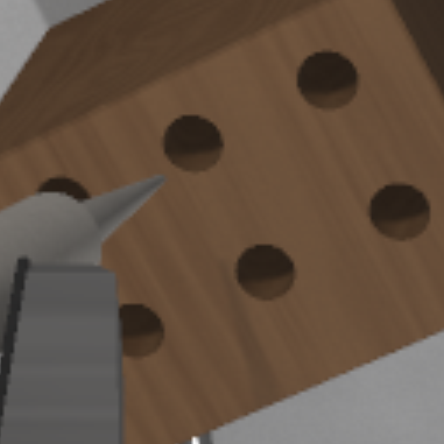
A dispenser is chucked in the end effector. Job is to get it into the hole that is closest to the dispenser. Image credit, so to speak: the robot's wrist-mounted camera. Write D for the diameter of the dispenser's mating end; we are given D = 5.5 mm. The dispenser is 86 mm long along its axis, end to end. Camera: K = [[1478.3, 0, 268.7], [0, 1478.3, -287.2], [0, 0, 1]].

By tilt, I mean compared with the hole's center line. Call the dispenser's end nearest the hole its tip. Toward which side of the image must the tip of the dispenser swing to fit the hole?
Left
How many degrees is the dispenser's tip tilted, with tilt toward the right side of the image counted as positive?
11°
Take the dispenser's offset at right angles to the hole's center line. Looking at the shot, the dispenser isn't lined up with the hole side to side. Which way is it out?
Left
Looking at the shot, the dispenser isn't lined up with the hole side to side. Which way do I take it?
Right
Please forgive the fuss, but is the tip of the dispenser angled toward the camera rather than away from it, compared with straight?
No
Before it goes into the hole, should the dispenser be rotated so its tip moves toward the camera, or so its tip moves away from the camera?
It should be rotated so its tip moves toward the camera.
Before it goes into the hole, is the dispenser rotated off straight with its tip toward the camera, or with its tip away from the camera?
It's rotated with its tip away from the camera.
